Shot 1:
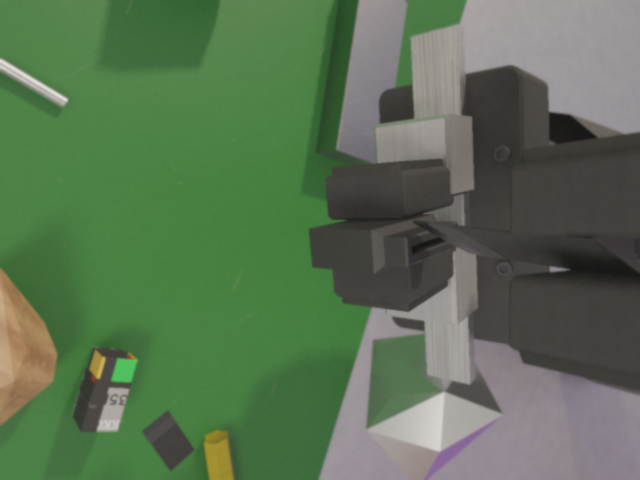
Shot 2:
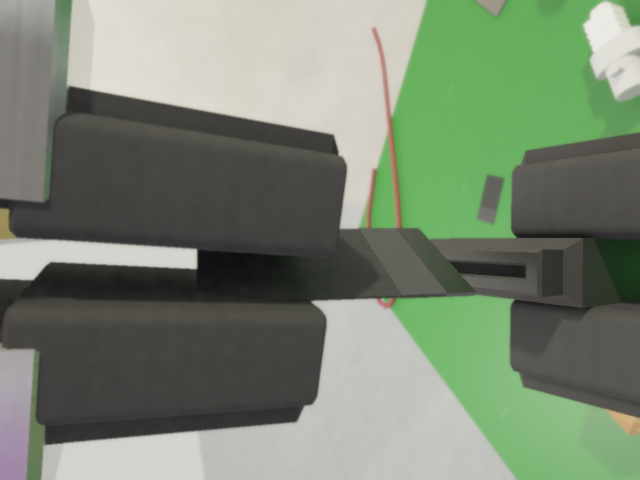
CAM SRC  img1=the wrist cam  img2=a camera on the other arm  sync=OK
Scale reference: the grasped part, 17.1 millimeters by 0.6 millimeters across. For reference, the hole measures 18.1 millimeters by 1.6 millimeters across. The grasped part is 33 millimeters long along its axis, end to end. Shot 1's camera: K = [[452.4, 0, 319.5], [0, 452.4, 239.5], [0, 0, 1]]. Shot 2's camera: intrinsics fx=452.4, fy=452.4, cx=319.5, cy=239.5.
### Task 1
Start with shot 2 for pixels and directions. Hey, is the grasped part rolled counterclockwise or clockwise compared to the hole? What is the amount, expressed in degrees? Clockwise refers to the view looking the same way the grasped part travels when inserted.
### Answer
29° clockwise

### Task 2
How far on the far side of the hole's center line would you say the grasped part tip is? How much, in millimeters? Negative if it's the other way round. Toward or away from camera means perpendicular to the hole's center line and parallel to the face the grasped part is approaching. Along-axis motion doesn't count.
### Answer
1.4

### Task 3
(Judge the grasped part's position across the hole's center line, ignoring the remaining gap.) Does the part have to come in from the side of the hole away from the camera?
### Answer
Yes

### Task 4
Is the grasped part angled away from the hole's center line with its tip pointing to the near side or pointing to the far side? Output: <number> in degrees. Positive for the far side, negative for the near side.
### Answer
-18

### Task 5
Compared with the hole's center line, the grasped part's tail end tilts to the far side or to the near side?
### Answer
far side

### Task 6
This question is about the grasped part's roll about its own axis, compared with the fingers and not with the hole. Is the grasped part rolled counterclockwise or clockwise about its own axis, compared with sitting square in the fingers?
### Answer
clockwise
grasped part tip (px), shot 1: (442,237)
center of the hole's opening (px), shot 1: (435,242)
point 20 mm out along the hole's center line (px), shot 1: (539,247)
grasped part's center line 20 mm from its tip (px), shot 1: (534,250)
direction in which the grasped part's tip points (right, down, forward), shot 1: [-0.50, -0.11, 0.86]
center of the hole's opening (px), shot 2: (463,268)
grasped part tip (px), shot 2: (443,258)
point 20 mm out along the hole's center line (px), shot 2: (348,271)
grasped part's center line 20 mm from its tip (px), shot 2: (303,260)
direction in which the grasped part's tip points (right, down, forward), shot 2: [0.97, 0.00, 0.26]
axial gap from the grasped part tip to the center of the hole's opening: 2.4 mm
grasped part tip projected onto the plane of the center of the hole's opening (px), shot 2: (455,258)
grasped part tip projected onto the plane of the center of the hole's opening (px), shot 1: (431,237)

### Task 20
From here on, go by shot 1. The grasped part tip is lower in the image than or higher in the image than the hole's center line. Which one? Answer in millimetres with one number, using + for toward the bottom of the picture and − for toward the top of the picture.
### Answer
-1.1

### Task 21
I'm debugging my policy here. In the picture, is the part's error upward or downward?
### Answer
Upward
